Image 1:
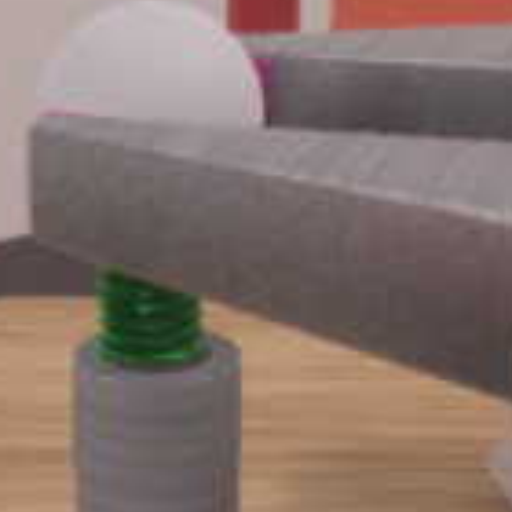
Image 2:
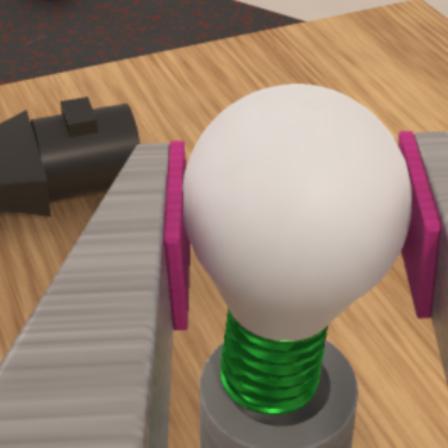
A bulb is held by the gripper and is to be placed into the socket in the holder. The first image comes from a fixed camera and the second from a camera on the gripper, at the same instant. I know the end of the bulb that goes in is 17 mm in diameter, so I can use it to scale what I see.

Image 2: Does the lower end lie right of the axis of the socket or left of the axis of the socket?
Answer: Left

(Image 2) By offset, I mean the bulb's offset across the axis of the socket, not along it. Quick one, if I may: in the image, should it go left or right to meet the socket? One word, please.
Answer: right

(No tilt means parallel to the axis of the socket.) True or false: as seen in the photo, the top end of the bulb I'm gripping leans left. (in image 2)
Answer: False

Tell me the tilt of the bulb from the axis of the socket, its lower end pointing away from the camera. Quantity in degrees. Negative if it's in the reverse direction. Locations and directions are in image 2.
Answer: -3

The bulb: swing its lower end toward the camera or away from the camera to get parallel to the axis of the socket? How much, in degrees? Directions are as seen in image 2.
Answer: Away, 3°
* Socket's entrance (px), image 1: (156, 352)
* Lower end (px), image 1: (150, 351)
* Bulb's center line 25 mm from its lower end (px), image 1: (149, 195)
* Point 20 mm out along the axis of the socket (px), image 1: (157, 232)
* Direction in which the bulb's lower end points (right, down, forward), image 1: [0.04, 0.95, 0.30]
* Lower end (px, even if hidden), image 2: (268, 378)
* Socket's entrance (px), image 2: (279, 383)
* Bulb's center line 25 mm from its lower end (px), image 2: (286, 263)
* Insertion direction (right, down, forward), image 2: [-0.03, 0.86, 0.52]
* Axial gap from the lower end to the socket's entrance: 1 mm
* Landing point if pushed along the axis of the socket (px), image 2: (268, 381)
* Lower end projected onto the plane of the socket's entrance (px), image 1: (150, 356)
